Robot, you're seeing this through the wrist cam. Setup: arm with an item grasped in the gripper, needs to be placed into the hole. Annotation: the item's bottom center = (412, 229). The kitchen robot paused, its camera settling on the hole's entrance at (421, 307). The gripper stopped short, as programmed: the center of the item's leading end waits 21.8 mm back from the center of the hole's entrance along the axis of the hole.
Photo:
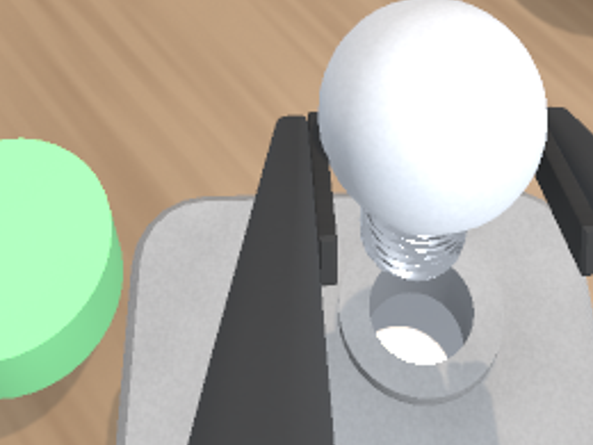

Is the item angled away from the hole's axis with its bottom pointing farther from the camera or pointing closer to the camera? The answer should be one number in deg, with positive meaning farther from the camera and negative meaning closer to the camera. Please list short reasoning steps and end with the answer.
If it were straight, the item would be seen about 24° from end-on
It's seen about 25° from end-on
Its top leans 25 - 24 = 1° farther from the camera, so its bottom points closer to the camera
Answer: -1
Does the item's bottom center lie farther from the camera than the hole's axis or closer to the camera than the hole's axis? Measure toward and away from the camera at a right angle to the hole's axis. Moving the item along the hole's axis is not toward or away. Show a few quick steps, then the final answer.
Bottom at (412, 229), hole at (421, 307)
Gap along the axis ≈ 21.8 mm
Pushed straight in, it lands at (403, 284)
Its miss has a component of 18.1 px farther from the camera
Scale that way ≈ 5.98 px/mm
Offset = 18.1 / 5.98 = 3.0 mm
Answer: Farther
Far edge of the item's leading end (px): (421, 184)
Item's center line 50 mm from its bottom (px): (441, 55)
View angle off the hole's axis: 21°
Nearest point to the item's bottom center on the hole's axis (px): (432, 254)
